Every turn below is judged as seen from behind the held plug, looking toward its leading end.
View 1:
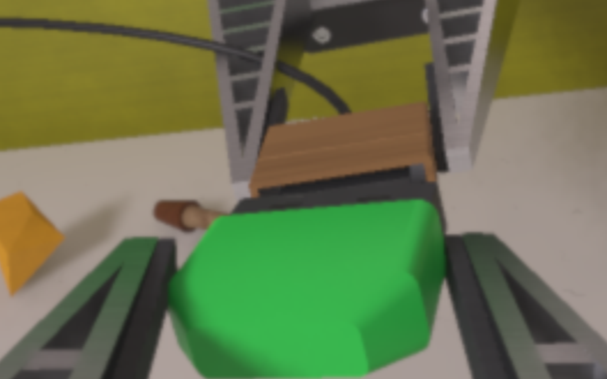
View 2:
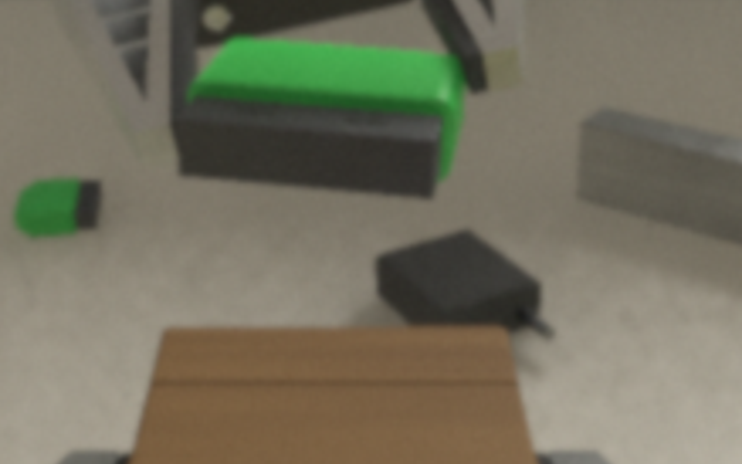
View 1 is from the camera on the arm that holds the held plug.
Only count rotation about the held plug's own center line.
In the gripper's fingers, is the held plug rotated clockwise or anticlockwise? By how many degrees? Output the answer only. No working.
Anticlockwise, 13°

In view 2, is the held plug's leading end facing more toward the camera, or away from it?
Toward

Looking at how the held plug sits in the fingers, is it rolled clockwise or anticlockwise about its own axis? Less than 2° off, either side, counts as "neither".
Anticlockwise
